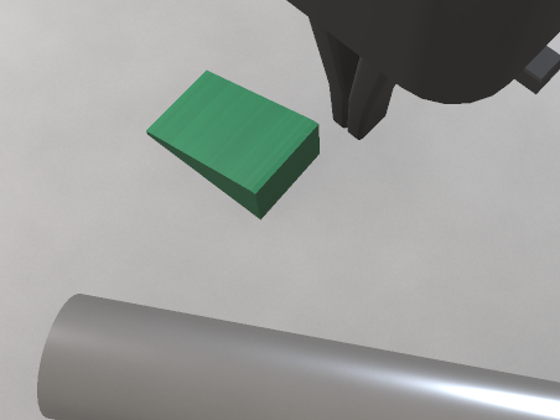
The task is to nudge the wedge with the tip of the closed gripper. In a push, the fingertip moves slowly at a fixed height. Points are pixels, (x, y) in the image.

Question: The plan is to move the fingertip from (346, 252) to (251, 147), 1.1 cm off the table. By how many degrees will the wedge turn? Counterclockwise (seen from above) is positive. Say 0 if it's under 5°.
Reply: 0
